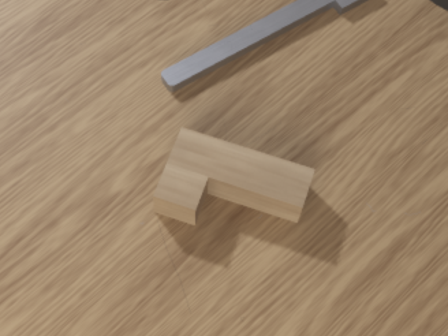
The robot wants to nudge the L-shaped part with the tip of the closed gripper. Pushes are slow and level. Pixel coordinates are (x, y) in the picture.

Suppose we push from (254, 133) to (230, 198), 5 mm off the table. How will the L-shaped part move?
It slides, and turns clockwise by about 30° (seen from above).
